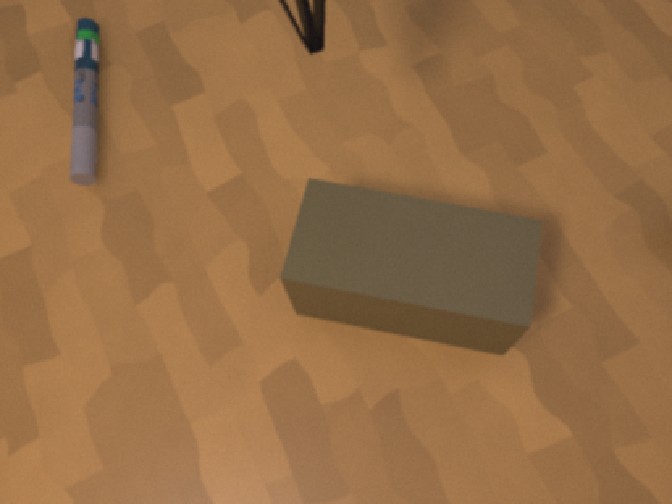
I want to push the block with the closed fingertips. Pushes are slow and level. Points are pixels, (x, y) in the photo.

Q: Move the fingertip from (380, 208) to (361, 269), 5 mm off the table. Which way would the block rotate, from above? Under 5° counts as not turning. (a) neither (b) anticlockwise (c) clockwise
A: b
